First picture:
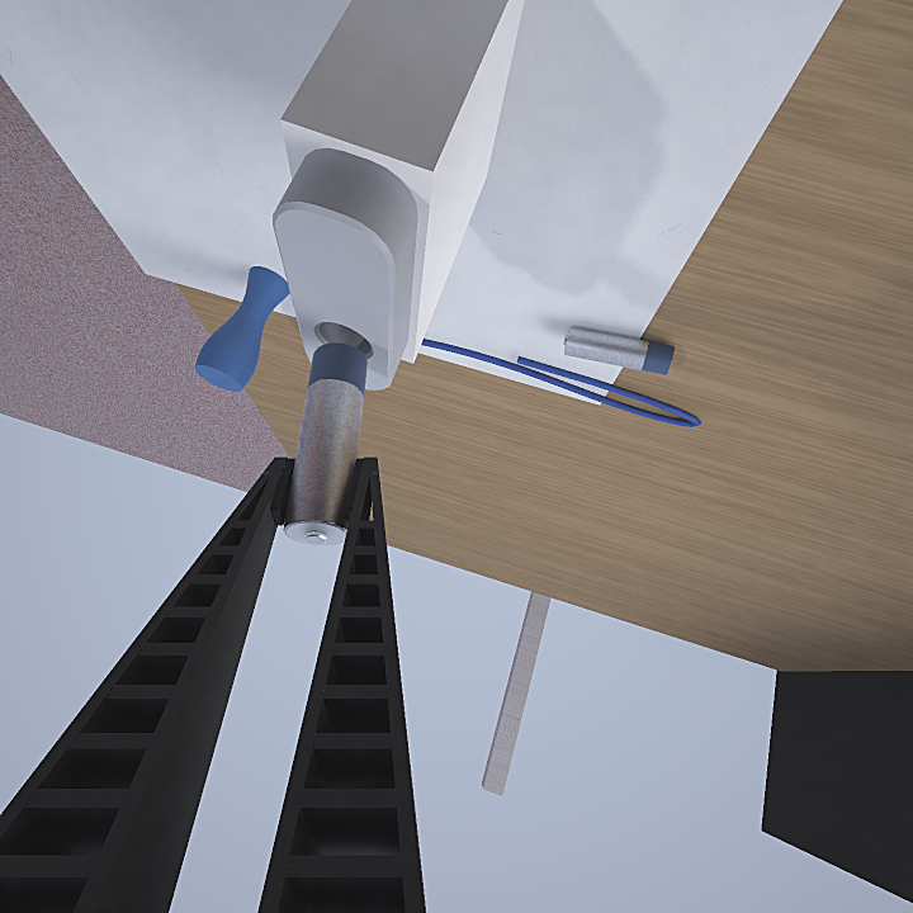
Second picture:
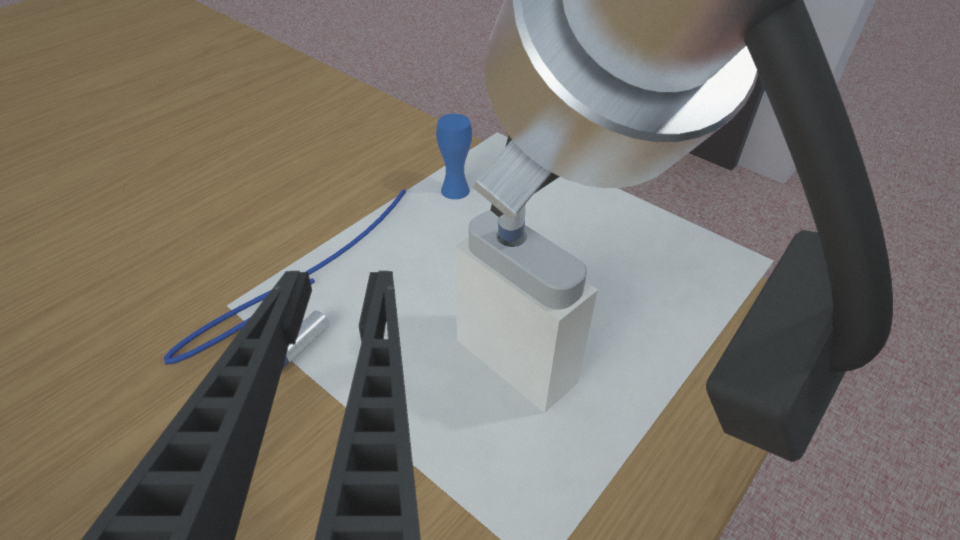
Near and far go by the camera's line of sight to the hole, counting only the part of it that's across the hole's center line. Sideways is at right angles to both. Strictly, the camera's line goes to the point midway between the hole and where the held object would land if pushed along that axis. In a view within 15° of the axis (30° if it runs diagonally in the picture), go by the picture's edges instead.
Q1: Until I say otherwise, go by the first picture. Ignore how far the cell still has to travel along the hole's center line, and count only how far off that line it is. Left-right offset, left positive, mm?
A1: -1.2 mm

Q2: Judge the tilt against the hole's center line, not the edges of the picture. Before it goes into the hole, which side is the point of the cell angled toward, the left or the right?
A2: It's angled toward the left.

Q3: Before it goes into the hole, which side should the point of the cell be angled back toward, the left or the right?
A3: It should be angled back toward the right.

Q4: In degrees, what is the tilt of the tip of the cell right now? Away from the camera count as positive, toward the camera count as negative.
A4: +16°

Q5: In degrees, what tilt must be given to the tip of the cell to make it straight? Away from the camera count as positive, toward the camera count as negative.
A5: -16°
